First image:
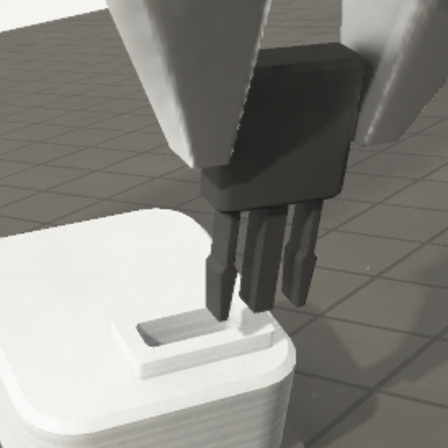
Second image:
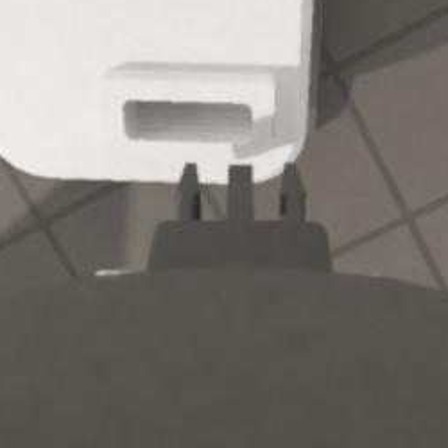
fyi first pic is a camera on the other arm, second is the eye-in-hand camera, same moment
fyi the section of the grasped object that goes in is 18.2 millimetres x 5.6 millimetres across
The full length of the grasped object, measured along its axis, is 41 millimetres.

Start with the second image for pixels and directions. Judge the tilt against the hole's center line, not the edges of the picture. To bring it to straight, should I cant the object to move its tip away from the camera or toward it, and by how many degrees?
Tip toward the camera, 5.8°
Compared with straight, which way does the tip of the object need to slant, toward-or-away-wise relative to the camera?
Toward the camera
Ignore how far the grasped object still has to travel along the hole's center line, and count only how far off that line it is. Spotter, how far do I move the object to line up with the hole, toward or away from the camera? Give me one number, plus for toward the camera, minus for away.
+5 mm
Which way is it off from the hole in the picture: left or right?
Right
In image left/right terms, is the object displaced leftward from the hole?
No
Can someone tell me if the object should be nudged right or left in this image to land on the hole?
It should be nudged left.
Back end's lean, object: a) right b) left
a
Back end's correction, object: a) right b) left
b
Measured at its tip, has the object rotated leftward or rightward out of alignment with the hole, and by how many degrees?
Leftward, 2.3°
